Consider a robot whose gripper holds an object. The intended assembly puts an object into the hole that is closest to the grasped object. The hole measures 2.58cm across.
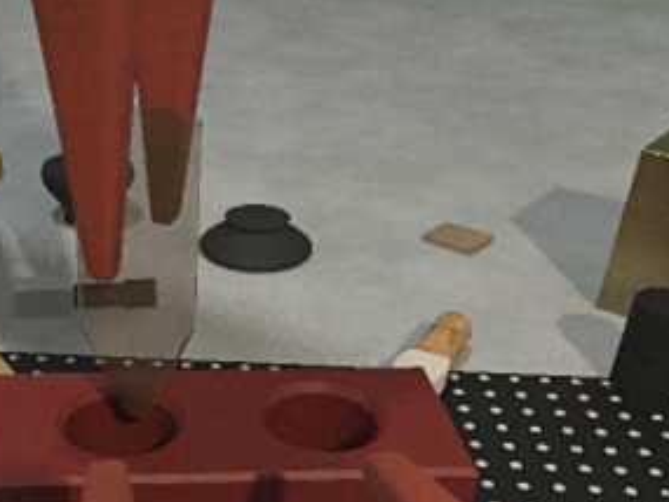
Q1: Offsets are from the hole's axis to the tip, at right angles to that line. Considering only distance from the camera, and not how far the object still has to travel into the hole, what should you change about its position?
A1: Move it closer to the camera
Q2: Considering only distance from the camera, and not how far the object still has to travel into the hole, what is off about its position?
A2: It is too far from the camera
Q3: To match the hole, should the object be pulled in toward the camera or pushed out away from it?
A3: Pulled in
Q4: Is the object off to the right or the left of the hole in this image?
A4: The right
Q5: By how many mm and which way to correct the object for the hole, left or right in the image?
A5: 4 mm left
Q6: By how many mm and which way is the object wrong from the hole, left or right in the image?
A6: 4 mm right
